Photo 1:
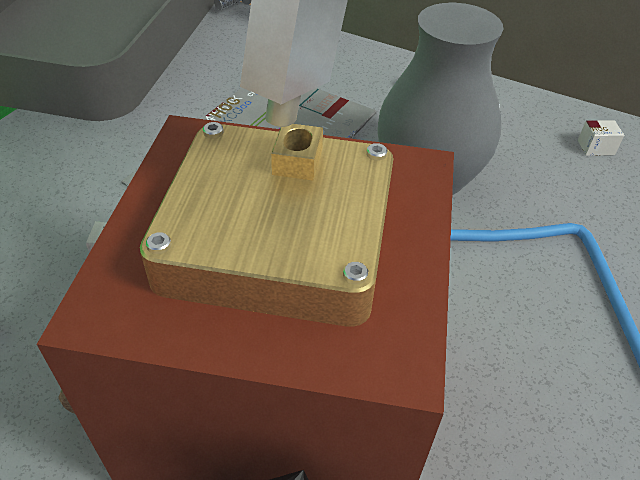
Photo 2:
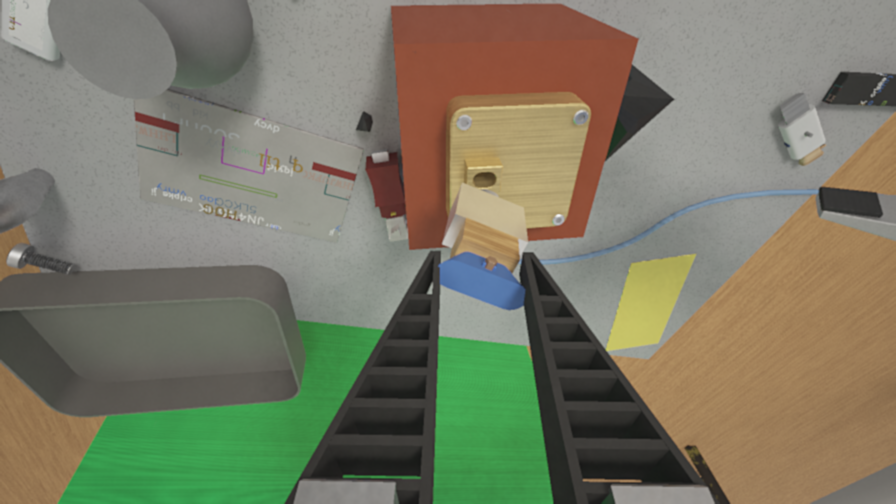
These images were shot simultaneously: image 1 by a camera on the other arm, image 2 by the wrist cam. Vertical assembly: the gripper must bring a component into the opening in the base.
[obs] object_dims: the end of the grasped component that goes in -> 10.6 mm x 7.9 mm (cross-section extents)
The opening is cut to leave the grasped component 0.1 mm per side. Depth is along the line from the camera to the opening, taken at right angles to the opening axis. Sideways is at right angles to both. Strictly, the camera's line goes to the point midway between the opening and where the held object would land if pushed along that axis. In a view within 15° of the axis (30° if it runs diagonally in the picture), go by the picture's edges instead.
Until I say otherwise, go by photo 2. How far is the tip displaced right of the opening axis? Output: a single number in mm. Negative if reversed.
-1.7
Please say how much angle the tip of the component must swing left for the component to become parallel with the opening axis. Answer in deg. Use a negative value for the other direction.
9
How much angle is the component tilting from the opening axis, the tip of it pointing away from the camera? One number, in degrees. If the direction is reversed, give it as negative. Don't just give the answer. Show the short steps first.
Tip at (487, 197)
50 mm back along its center line: (483, 258)
If it were straight, that would be at (516, 274)
The difference has a component of 22.4 px toward the camera
At about 2.12 px/mm, that's 22.4 / 2.12 = 10.6 mm
Its back end leans asin(10.6 / 50) = 12° that way, so its tip points away from the camera
So: 12
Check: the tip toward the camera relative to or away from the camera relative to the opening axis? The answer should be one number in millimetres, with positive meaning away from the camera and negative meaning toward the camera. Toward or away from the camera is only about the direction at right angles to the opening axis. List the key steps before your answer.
Photo 2: tip at (487, 197), opening at (484, 180)
Photo 1: tip at (280, 119), opening at (297, 139)
Let g be the gap along the axis, d the offset away from photo 2's camera, and s the offset to the right in photo 2
s ≈ -1.7 mm
In photo 2 it looks 7.5 mm out along the axis: 0.53 g + 0.85 d + 0.01 s = 7.5
In photo 1 it looks 5.6 mm out along the axis: 0.79 g - 0.11 d - 0.6 s = 5.6
Solving: g = 6.5 mm, d = 4.8 mm
So: 4.8
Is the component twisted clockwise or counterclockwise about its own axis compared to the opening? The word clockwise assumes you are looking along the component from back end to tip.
clockwise
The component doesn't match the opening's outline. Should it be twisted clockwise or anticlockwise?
anticlockwise
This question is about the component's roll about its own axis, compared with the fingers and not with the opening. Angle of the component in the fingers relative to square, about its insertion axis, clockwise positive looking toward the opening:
+21°
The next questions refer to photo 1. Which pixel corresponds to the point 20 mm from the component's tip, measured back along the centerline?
(292, 53)
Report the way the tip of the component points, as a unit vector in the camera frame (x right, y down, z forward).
[-0.20, 0.80, 0.57]
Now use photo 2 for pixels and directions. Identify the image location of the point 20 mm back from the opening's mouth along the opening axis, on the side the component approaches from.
(494, 204)
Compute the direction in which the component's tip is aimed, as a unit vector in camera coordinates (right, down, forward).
[0.11, -0.52, 0.85]
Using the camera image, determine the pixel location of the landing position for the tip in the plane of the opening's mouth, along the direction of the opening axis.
(484, 190)
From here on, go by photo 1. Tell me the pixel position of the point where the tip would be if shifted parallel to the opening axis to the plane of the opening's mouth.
(281, 137)
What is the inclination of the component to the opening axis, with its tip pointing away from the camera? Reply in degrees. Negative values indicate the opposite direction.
-12
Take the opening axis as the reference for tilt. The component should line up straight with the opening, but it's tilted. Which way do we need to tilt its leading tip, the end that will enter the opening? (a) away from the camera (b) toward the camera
a
